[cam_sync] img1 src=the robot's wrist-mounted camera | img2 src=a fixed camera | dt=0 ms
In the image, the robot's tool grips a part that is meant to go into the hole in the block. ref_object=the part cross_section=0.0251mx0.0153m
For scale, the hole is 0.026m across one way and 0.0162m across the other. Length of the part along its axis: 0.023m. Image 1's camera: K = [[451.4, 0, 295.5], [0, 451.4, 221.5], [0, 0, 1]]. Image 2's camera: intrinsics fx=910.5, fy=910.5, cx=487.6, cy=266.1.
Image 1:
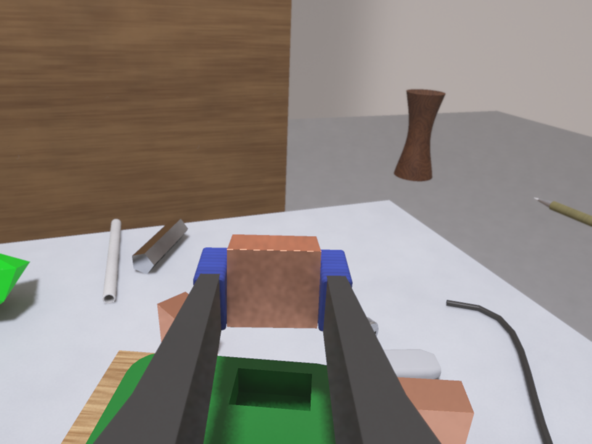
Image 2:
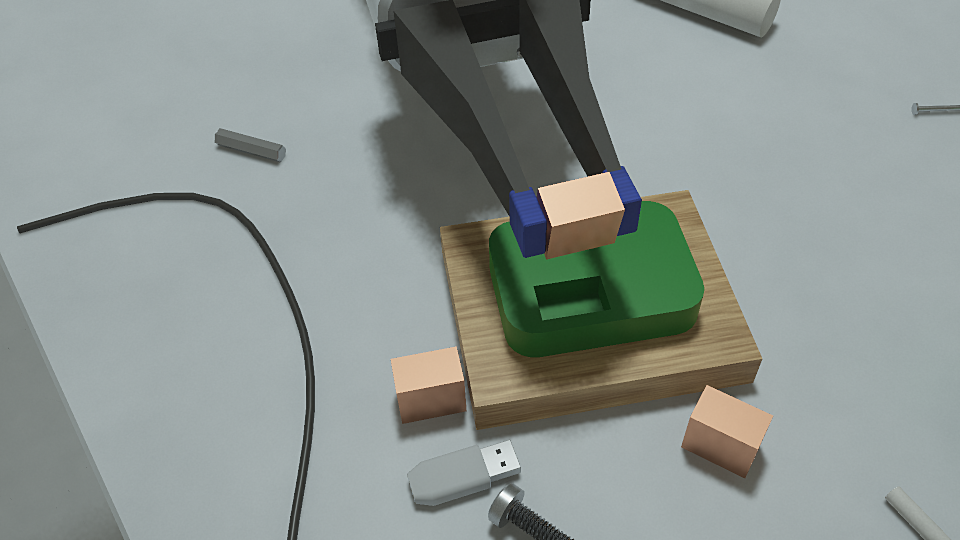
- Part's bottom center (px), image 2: (573, 232)
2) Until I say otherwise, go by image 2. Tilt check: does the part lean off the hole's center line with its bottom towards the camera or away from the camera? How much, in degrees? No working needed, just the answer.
11 degrees away
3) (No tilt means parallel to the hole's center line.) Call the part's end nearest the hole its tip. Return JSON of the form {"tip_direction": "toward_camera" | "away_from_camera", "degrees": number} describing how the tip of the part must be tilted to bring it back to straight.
{"tip_direction": "toward_camera", "degrees": 11}
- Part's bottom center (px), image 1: (272, 315)
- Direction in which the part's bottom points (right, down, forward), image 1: [-0.04, 0.97, 0.23]
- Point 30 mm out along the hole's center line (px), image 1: (273, 314)
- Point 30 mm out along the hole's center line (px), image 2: (576, 246)
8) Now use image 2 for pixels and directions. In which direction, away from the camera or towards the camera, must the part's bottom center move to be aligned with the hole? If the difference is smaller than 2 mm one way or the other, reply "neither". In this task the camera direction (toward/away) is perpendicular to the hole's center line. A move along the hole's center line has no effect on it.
Towards
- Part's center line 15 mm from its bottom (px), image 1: (273, 267)
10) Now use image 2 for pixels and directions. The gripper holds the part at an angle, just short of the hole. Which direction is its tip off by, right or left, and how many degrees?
Left, 4 degrees
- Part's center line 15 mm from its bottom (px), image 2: (578, 210)
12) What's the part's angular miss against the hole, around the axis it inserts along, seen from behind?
6 degrees counterclockwise
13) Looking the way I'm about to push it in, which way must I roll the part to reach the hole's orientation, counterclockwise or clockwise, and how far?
Clockwise, 6°.
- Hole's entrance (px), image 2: (571, 297)
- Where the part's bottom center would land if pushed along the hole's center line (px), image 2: (569, 289)
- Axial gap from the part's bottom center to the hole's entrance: 32.5 mm
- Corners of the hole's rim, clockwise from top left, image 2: (533, 286), (600, 275), (611, 309), (542, 320)
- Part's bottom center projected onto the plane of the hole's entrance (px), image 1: (270, 397)
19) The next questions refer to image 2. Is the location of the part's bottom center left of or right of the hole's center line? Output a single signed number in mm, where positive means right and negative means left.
-1.2
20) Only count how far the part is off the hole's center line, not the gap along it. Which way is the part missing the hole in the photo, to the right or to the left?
It's missing it to the left.
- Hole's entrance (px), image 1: (272, 388)
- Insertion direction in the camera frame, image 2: [0.02, 0.63, 0.78]
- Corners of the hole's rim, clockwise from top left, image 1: (238, 368), (312, 373), (310, 411), (228, 404)
